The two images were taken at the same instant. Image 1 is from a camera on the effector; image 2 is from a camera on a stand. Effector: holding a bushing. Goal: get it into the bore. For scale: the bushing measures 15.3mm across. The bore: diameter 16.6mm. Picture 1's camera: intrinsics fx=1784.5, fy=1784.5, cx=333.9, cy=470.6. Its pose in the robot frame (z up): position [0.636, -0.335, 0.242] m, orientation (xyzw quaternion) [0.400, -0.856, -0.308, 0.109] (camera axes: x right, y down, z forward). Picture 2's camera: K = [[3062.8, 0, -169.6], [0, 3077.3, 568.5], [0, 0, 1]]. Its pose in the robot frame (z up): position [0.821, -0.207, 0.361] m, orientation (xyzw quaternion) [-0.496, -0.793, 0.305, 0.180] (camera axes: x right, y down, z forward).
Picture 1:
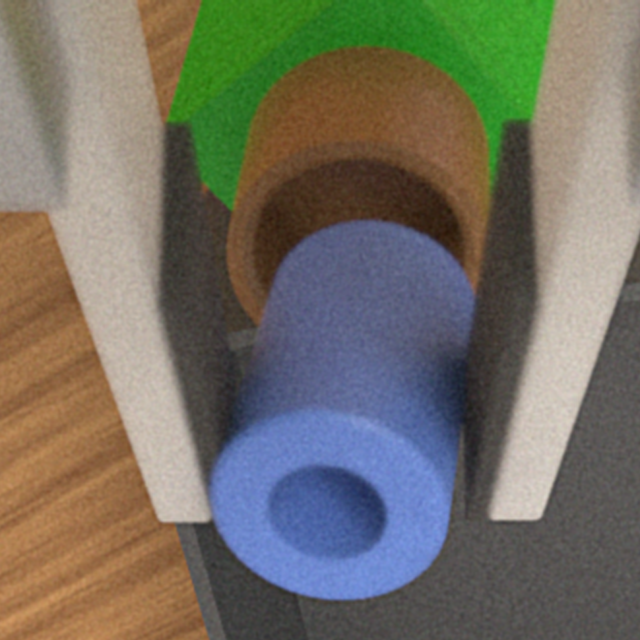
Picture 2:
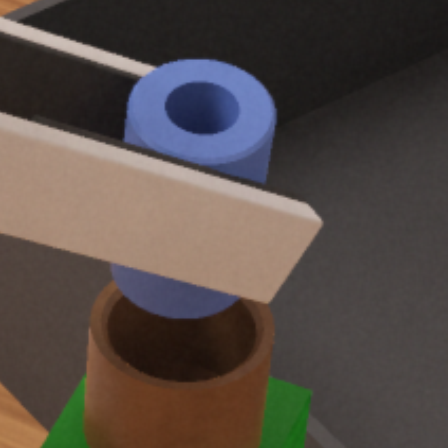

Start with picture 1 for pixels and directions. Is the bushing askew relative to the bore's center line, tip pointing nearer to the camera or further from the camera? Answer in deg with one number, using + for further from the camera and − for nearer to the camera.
0
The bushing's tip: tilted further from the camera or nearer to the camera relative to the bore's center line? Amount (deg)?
0°
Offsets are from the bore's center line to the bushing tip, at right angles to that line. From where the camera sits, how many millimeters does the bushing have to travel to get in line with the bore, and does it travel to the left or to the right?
1.5 mm, to the left
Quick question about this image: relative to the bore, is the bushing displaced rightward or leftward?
It's displaced rightward.
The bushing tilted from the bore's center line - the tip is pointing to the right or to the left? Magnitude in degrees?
5° right
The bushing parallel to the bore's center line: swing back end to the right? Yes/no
Yes
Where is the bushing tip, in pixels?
x=373, y=312
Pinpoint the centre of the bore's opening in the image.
x=358, y=259
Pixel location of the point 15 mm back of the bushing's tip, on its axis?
x=346, y=430
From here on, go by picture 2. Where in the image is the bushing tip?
x=180, y=266
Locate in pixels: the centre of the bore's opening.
x=182, y=324
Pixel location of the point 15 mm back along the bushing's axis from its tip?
x=193, y=169
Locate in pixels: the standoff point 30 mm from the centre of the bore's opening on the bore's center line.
x=202, y=114
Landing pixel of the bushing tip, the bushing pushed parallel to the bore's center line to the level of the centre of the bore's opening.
x=175, y=315
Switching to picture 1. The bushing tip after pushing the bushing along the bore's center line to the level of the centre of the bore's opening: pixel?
x=377, y=259
